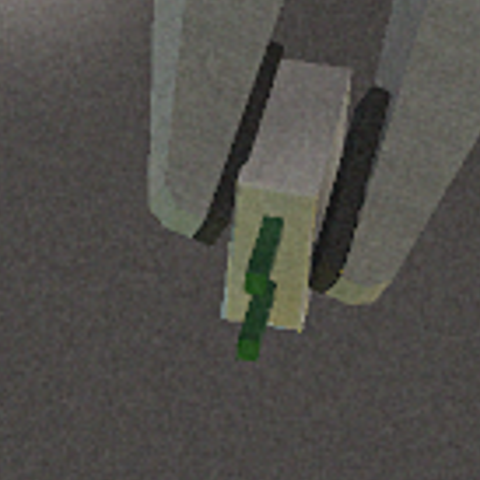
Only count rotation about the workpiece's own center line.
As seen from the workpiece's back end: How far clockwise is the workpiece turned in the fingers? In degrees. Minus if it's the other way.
18.5
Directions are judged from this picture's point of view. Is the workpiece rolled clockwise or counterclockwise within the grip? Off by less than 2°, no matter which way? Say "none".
Counterclockwise
